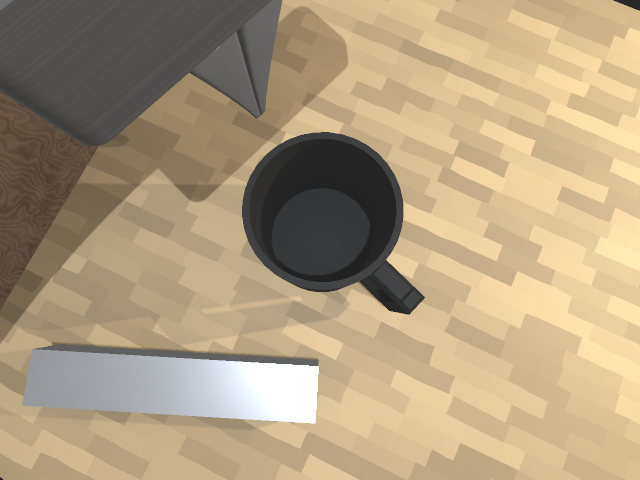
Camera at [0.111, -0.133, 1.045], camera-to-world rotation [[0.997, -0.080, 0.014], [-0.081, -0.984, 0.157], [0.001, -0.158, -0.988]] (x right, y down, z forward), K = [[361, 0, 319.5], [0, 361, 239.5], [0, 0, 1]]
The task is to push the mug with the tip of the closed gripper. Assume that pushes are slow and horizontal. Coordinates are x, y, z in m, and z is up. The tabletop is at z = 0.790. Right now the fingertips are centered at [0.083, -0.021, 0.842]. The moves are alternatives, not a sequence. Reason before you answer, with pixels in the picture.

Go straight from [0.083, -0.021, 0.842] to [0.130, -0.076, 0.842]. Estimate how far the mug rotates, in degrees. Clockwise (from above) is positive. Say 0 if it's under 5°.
Center of mass: [329, 234]
Path: [258, 113] to [344, 194]
Looking along the push, its line passes 0.021 m left of the center of mass.
Pushing on the left turns it clockwise.
Answer: 13

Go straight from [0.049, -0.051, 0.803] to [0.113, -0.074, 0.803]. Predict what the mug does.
Center of mass: [329, 234]
Path: [221, 185] to [316, 209]
Looking along the push, its line passes 0.019 m left of the center of mass.
Pushing on the left turns it clockwise.
Answer: It slides, and turns clockwise by about 20° (seen from above).
